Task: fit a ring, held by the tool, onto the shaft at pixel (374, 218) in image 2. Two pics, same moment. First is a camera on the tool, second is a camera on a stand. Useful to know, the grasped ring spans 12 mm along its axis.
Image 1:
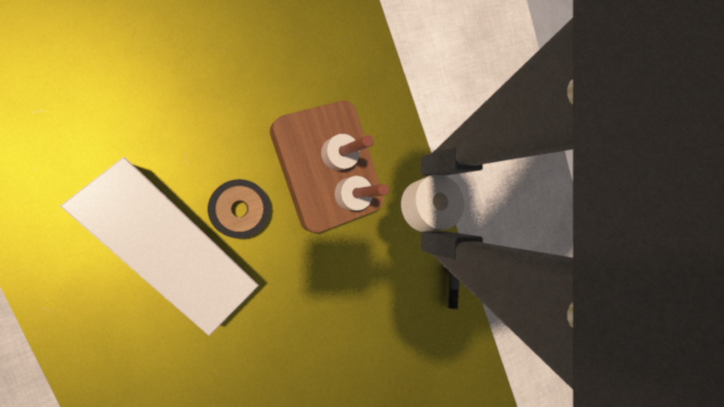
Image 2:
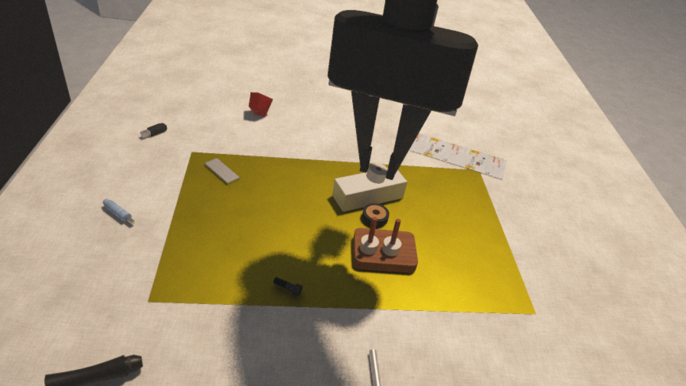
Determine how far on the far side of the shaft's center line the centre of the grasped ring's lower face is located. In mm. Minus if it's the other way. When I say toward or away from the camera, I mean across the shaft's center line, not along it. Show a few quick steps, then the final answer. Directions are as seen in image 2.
Image 2: leading end at [375, 177], shaft at [374, 218]
Image 1: leading end at [424, 206], shaft at [384, 189]
Let g be the gap along the axis, d the offset away from image 2's camera, and s the offset to the right in image 2
s ≈ -8.5 mm
In image 2 it looks 42.6 mm out along the axis: 0.74 g + 0.68 d + 0.01 s = 42.6
In image 1 it looks 14.9 mm out along the axis: 0.45 g - 0.89 d - 0.01 s = 14.9
Solving: g = 49.8 mm, d = 8.5 mm
Answer: 8.5
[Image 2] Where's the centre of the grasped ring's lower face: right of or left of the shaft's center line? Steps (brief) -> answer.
Leading end at [375, 177], shaft at [374, 218]
Gap along the axis ≈ 49.8 mm
Pushed straight on, it lands at [368, 211]
Its miss has a component of 7.7 px left
Scale that way ≈ 0.9 px/mm
Offset = 7.7 / 0.9 = 8.6 mm
Answer: Left
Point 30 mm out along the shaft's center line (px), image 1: [414, 185]
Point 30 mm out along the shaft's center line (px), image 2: [379, 198]
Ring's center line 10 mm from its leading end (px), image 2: [378, 170]
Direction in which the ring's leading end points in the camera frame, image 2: [-0.24, 0.73, 0.63]
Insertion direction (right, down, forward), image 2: [-0.11, 0.75, 0.65]
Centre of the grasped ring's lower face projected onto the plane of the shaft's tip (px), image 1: [371, 208]
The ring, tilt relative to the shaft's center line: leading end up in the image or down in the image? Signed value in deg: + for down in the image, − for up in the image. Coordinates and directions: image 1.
7
